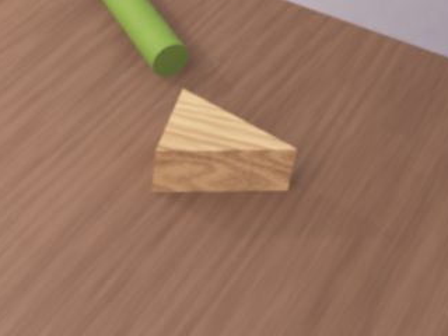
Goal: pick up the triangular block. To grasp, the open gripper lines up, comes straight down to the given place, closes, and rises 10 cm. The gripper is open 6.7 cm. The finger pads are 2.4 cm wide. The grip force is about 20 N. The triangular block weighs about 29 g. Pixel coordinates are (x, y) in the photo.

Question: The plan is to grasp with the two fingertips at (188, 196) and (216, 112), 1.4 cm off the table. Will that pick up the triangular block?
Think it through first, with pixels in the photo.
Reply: Way in: clear.
The fingers overlap it by 1.5 cm from their tips.
Width at the pads: 4.5 cm
Once gripped, the pads press on it about 20° from head-on.
Weight: about 29 g
Center of mass: (208, 149), 0.2 cm horizontally from the middle of where it's gripped
The pads can hold that.
Answer: Yes.
